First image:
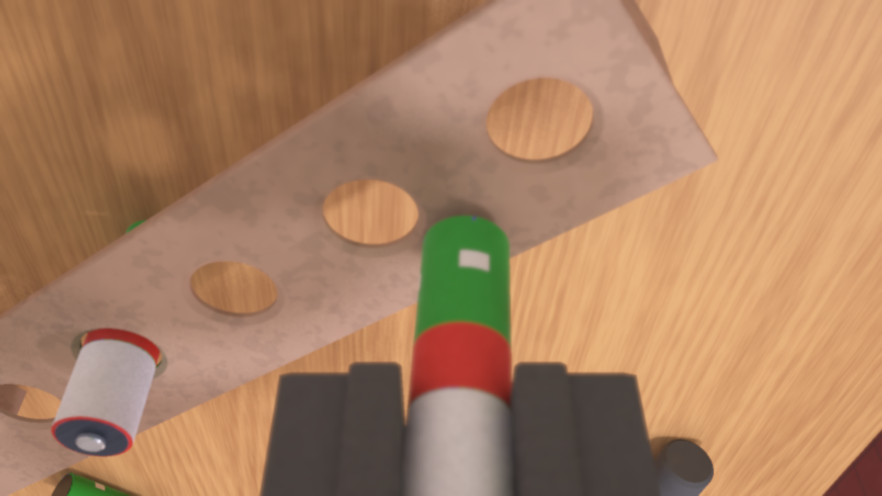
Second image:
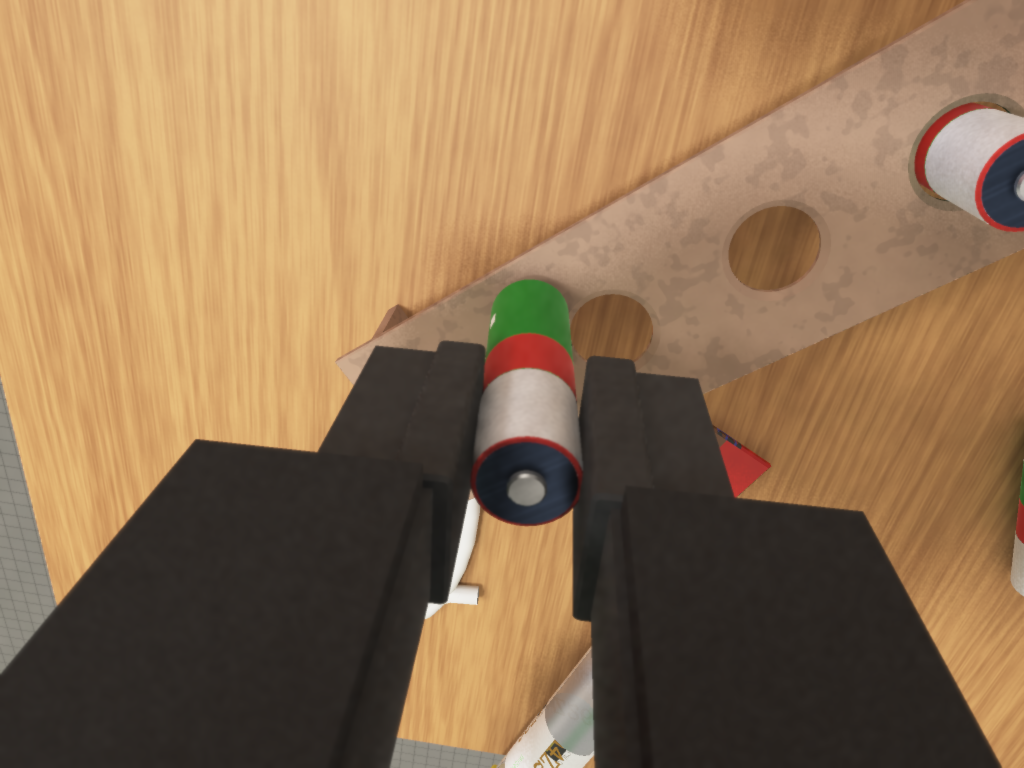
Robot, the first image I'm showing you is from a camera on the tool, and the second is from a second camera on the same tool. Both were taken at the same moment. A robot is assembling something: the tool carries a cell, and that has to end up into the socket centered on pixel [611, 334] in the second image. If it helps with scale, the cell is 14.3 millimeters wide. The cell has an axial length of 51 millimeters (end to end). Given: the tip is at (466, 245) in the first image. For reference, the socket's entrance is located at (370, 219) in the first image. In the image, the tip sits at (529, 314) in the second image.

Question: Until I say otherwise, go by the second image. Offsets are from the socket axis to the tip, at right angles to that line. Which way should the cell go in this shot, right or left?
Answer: It should go right.

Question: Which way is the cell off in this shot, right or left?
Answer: It's off to the left.

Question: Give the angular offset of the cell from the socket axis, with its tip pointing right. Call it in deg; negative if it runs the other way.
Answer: -3

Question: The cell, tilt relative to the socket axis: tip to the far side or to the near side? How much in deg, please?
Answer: 1 degree to the near side

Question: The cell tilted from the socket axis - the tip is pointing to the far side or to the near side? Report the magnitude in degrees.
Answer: 1 degree to the near side

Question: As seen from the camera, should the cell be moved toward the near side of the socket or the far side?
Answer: far
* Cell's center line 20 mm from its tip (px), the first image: (462, 342)
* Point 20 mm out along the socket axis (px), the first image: (361, 316)
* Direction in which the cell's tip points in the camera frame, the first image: [0.05, -0.71, 0.70]
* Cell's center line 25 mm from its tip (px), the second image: (528, 383)
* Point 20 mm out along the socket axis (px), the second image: (616, 386)
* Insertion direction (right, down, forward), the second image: [0.08, -0.49, 0.87]
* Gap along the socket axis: 2.5 mm
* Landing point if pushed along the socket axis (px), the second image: (530, 309)
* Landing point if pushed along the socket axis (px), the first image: (465, 234)

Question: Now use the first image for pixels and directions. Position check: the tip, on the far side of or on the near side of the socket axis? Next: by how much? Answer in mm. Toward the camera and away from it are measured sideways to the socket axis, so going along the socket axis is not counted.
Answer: 2.9 mm to the far side

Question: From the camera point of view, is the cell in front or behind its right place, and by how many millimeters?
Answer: Behind, 2.9 mm

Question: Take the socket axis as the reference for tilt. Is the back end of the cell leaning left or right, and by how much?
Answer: Left, 3°

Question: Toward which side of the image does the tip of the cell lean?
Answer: Right
